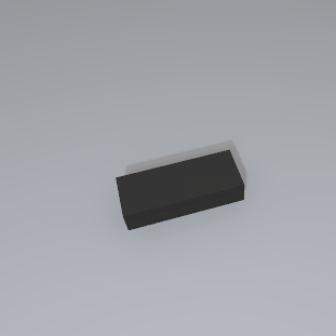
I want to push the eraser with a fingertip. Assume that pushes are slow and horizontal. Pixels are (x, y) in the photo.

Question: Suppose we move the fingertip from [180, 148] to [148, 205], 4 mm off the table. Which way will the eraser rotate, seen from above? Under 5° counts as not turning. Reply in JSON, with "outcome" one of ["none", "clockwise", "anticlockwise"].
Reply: {"outcome": "anticlockwise"}
